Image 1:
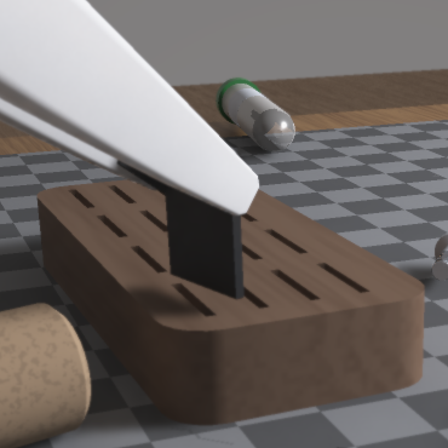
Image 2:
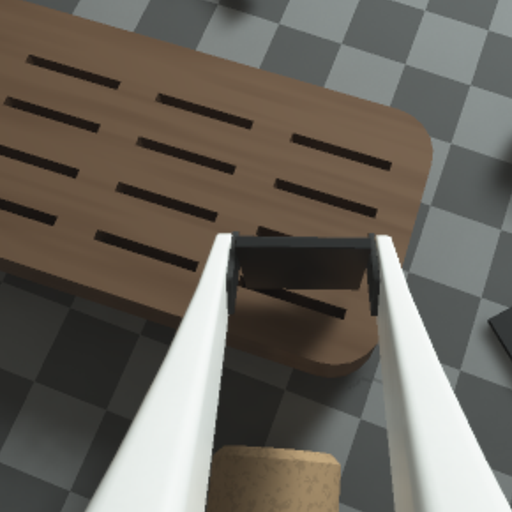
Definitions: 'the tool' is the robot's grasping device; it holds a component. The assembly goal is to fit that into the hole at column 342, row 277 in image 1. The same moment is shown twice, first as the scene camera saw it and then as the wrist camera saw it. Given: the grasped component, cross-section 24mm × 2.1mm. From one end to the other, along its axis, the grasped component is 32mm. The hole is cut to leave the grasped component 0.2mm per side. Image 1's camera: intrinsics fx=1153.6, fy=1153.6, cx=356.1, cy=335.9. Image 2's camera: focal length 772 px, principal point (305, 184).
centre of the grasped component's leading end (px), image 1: (206, 286)
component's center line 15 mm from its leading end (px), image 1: (202, 219)
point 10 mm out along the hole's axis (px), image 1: (341, 235)
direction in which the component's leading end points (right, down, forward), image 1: [0.01, 0.93, 0.36]
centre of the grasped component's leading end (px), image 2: (302, 284)
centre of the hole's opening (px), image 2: (340, 151)
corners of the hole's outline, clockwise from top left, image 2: (292, 132), (392, 162), (389, 171), (289, 141)
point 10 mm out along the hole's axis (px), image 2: (342, 133)
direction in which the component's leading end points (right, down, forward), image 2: [-0.01, 0.35, 0.94]
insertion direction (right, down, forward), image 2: [-0.01, 0.36, 0.93]
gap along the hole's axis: 0.31 cm
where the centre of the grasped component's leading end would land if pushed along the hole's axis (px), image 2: (302, 288)
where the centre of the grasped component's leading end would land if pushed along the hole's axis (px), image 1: (206, 299)
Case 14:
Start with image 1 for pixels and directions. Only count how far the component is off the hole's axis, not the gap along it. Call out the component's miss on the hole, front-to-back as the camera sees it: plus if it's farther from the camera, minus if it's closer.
-14.1 mm
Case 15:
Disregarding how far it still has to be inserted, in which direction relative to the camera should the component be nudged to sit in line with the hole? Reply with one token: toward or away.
away
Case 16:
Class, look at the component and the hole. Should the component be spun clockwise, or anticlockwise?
clockwise
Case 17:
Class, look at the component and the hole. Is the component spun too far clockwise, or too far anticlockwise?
anticlockwise
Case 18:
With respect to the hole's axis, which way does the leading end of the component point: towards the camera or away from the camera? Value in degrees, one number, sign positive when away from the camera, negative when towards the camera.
1
